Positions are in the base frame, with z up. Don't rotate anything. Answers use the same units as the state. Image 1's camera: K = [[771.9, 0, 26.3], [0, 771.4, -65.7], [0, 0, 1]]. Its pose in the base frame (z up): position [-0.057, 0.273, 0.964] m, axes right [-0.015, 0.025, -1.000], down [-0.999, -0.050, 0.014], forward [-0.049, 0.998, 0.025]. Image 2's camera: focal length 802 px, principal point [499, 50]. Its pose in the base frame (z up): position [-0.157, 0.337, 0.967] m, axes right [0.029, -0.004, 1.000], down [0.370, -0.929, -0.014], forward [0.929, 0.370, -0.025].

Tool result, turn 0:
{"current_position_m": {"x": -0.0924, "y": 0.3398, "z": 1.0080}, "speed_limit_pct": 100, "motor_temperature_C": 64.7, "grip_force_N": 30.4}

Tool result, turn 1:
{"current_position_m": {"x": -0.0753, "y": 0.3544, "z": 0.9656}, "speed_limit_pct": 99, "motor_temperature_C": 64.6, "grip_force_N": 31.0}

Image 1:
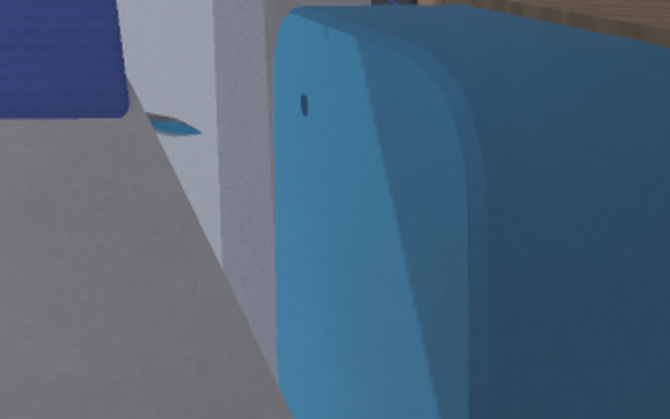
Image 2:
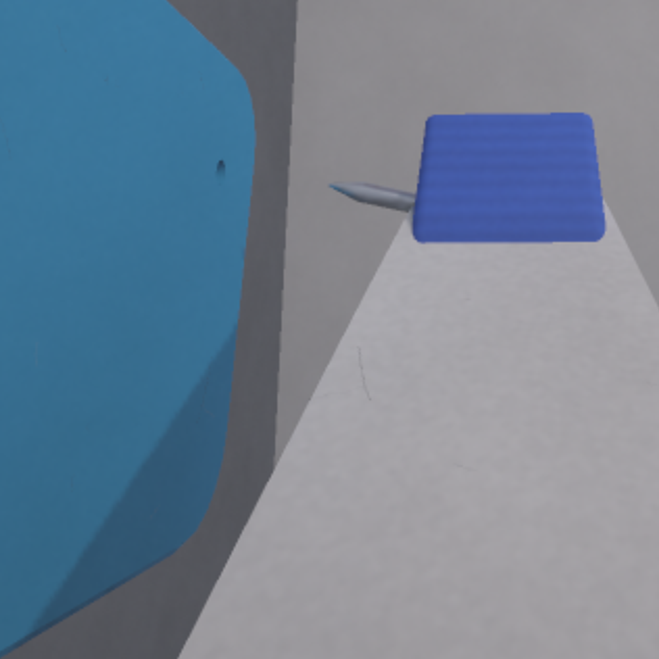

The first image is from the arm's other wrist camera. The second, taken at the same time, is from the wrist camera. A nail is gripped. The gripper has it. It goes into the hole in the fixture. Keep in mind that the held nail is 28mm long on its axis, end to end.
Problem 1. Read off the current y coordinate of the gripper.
0.3544 m

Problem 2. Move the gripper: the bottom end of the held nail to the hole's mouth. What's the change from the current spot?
{"x": 0.0024, "y": 0.0018, "z": -0.0115}
